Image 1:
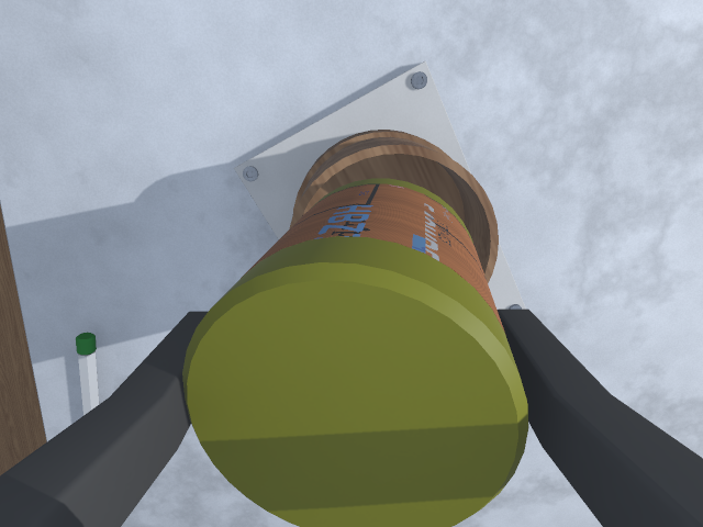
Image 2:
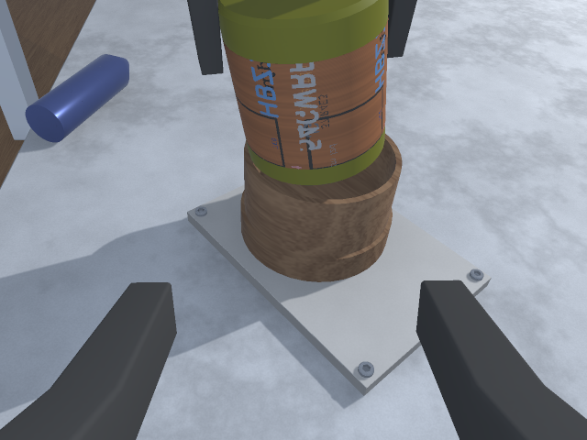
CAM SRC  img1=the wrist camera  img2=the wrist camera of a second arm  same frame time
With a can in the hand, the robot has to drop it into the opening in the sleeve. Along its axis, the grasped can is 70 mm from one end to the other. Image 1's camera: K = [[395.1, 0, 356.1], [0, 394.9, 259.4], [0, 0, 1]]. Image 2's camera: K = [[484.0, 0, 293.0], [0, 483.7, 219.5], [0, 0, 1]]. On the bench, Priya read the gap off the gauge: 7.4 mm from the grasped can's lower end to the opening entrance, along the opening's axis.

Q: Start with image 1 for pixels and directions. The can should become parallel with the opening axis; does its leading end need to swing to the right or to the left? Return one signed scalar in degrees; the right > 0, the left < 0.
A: -10
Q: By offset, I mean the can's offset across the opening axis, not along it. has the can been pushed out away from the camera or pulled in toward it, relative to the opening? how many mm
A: pushed out away from the camera, 1 mm
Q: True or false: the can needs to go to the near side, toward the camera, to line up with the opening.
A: True
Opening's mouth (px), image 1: (393,254)
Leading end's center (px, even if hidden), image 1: (381,268)
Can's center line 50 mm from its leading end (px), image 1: (360,358)
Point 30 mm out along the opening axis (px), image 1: (406,291)
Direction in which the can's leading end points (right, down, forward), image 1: [0.15, -0.38, 0.91]
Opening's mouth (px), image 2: (323,151)
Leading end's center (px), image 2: (316,142)
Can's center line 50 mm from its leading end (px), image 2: (305,37)
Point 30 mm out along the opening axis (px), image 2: (330,94)
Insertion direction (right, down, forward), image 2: [-0.06, 0.73, 0.68]
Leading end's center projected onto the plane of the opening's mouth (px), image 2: (314,155)
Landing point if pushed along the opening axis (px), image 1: (379,260)
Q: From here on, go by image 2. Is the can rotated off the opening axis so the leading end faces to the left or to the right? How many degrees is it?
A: Right, 10°
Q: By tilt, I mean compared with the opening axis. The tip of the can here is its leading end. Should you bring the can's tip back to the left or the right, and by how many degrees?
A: The left, 10°
